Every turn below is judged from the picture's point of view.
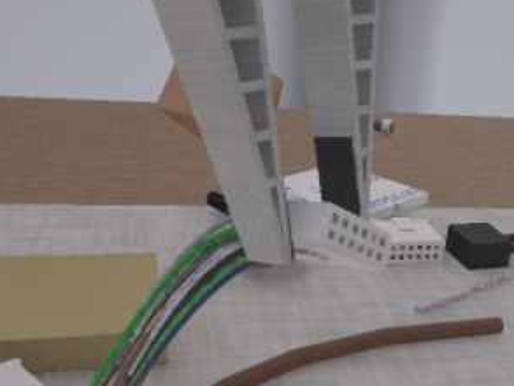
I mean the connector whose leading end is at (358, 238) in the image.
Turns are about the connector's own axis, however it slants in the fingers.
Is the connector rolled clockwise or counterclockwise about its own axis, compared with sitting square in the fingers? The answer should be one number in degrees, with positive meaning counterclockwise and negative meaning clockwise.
-31.7
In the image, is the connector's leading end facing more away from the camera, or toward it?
Toward
